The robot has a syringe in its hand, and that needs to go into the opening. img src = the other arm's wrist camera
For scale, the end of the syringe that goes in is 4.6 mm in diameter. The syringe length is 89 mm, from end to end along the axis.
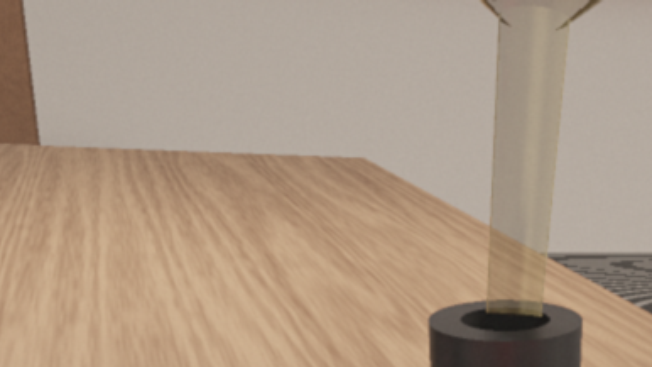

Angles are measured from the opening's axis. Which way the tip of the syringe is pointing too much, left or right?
It points too much to the left.
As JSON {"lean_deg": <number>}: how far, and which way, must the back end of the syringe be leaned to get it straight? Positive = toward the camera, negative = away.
{"lean_deg": 17}
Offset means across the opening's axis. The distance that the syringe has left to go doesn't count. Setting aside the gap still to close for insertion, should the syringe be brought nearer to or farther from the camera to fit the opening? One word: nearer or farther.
farther
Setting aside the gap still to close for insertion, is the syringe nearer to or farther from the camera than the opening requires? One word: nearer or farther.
nearer
